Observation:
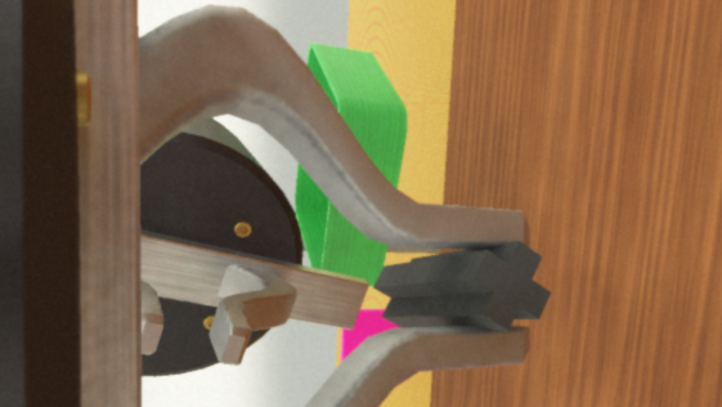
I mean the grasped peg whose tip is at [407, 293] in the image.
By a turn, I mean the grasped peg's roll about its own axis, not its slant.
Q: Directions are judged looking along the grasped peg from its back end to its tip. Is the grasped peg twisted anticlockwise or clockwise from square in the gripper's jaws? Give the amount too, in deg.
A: clockwise, 29°

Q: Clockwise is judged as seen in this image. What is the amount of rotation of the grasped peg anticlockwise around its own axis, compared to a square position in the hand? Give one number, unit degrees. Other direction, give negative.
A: -29

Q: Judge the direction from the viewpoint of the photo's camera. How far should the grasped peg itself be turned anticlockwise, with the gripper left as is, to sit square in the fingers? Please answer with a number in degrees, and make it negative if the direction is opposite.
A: +29

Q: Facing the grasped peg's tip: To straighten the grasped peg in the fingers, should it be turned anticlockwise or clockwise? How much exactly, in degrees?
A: clockwise, 29°
